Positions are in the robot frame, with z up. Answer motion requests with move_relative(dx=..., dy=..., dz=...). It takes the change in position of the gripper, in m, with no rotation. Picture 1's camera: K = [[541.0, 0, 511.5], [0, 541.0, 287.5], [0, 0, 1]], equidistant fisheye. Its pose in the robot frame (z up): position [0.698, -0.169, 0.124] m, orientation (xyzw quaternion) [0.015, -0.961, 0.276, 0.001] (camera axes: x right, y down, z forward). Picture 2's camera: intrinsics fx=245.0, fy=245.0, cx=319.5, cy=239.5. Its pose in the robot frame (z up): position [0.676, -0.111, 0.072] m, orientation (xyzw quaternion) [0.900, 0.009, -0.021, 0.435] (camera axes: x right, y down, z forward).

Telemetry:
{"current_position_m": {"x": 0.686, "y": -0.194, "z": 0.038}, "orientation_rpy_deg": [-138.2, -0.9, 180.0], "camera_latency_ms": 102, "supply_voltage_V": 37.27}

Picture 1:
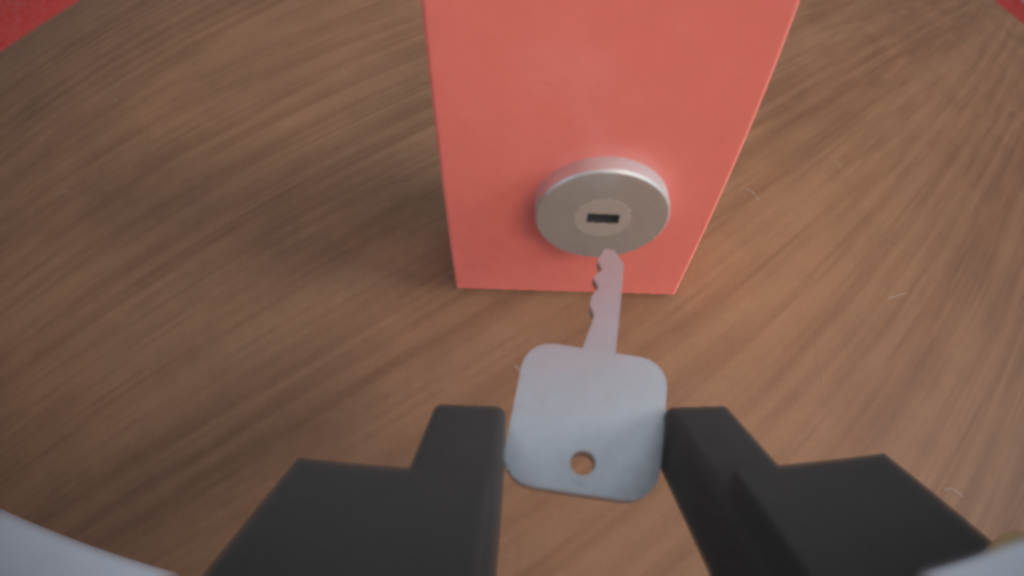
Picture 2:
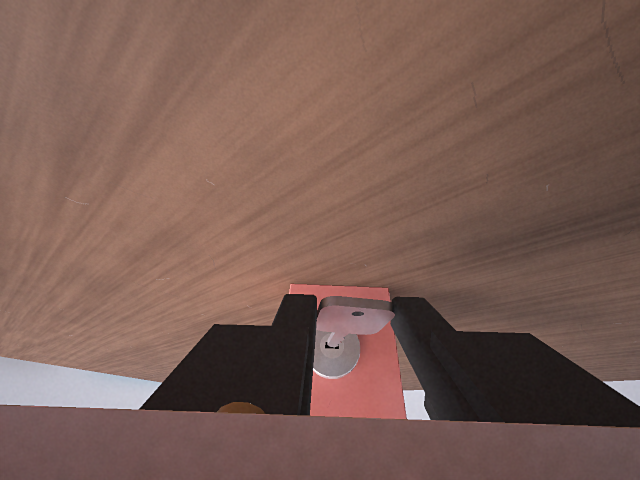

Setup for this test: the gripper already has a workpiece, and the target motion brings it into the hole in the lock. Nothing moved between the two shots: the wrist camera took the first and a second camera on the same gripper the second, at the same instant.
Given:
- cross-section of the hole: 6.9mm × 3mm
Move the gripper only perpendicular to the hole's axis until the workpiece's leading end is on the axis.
move_relative(dx=0.000, dy=0.000, dz=-0.003)
